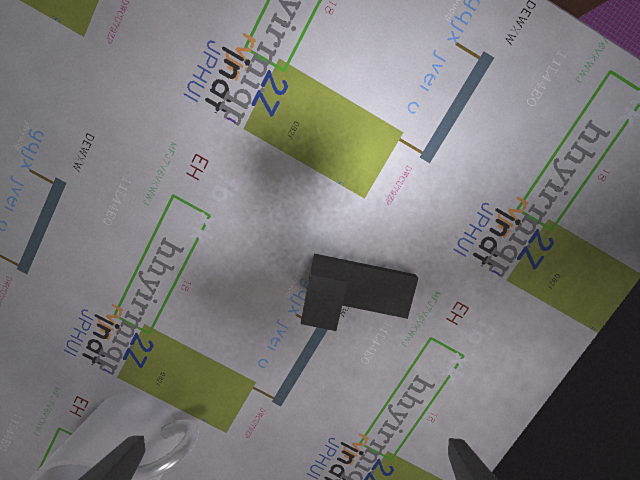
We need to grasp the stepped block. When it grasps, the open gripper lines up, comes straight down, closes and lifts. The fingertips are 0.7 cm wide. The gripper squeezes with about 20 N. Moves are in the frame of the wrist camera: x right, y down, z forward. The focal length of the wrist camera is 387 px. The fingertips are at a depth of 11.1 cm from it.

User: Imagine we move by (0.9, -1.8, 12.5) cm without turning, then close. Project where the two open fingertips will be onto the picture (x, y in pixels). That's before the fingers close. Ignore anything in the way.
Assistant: (252, 307) and (394, 307)

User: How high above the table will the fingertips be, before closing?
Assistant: 6.5 cm

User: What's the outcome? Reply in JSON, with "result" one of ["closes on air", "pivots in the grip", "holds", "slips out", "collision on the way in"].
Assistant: {"result": "closes on air"}
